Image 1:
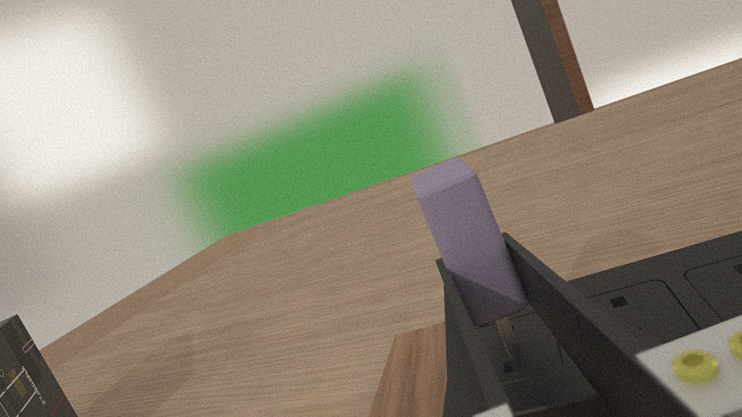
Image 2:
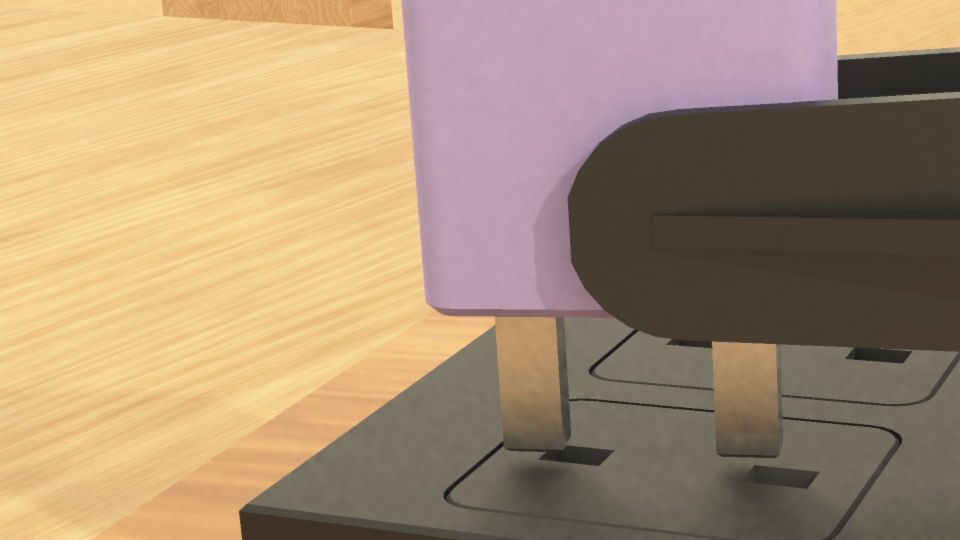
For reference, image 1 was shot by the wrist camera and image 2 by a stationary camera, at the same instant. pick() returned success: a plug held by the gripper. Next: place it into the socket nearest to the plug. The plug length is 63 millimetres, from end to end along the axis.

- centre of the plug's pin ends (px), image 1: (507, 338)
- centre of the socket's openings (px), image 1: (508, 347)
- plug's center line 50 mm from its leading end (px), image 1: (453, 208)
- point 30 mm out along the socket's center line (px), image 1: (477, 269)
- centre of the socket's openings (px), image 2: (676, 465)
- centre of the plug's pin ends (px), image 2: (642, 449)
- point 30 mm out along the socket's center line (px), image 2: (663, 179)
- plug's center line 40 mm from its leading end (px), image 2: (623, 65)
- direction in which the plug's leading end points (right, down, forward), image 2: [0.07, 0.96, 0.29]
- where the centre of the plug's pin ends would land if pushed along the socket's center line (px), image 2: (643, 461)
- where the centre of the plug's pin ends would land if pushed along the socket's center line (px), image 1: (509, 342)

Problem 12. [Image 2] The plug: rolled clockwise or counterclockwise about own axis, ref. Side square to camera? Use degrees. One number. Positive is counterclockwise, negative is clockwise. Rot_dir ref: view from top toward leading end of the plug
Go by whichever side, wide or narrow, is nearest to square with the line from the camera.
-10

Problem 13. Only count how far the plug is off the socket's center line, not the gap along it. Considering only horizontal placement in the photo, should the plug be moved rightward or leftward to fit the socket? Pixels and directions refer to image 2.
It should be moved rightward.

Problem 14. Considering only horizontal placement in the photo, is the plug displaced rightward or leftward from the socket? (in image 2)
It's displaced leftward.

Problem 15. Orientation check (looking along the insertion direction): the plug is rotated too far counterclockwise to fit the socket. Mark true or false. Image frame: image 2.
True

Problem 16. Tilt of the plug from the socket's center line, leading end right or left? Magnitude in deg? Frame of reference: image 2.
0°

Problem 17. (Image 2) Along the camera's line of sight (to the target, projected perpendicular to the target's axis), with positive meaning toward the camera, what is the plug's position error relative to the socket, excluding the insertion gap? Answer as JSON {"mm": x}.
{"mm": -1.5}

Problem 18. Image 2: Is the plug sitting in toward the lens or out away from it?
out

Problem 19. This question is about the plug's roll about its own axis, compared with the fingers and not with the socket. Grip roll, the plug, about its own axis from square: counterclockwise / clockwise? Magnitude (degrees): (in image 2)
clockwise, 2°

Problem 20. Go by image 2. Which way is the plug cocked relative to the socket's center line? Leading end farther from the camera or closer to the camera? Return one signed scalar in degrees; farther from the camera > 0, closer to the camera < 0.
1

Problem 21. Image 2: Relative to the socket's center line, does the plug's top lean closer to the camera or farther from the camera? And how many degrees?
closer, 1°
